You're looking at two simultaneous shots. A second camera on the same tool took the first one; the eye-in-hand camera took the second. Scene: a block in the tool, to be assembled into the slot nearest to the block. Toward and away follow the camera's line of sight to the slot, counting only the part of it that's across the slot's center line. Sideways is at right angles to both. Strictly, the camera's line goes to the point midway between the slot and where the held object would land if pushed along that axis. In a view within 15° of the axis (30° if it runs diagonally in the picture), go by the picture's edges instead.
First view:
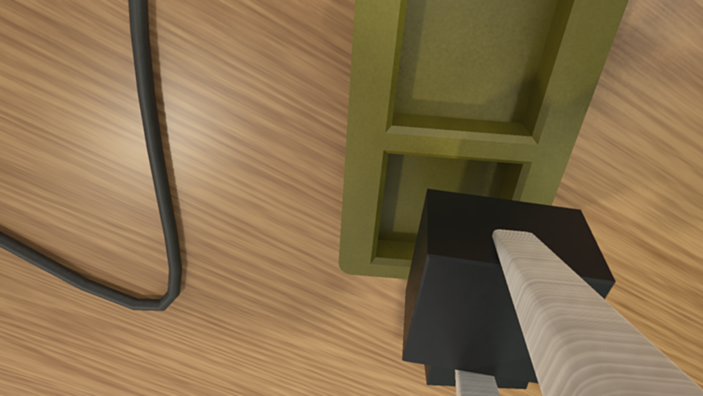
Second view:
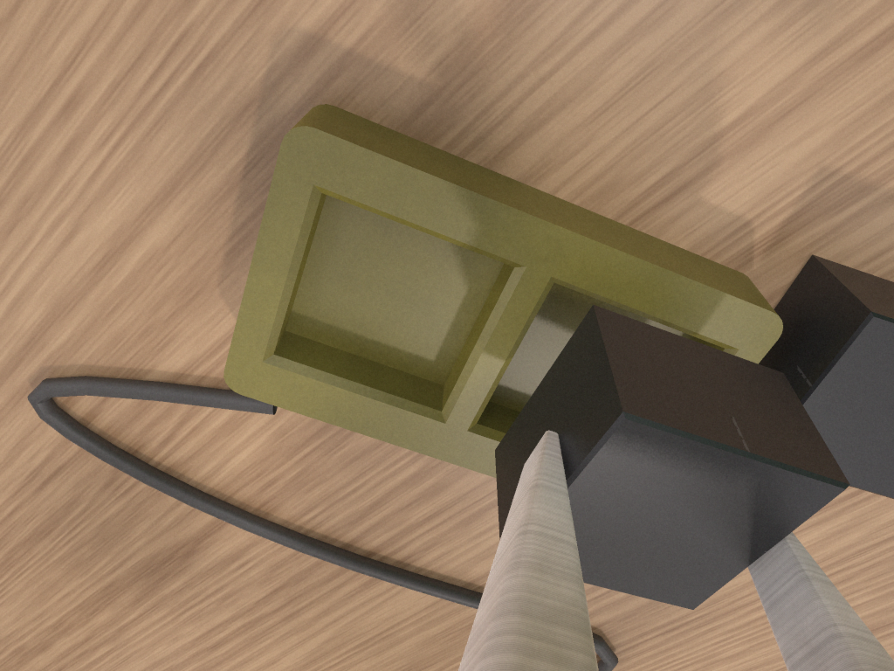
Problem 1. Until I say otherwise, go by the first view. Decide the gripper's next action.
Swing the block's tail end 6.2° right, pivoting on its leading end. Move the block 8.1 mm left and 3.2 mm towards the camera. Then guide it straight in.
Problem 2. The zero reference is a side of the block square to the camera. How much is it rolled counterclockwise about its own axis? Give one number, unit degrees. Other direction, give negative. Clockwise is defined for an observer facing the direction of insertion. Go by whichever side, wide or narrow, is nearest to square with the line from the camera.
-20.5
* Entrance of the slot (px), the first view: (444, 217)
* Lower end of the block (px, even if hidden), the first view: (483, 252)
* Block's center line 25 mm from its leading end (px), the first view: (495, 325)
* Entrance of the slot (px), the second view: (595, 392)
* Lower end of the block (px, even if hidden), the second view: (630, 411)
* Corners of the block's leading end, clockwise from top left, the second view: (593, 306), (777, 372), (658, 493), (498, 446)
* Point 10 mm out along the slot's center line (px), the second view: (603, 422)
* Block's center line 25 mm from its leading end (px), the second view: (663, 525)
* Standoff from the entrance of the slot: 16.6 mm
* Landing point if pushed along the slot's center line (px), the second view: (614, 361)
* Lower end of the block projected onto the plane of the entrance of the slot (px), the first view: (472, 218)
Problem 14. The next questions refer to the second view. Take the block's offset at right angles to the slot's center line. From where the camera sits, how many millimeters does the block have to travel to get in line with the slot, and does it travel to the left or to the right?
5.5 mm, to the left
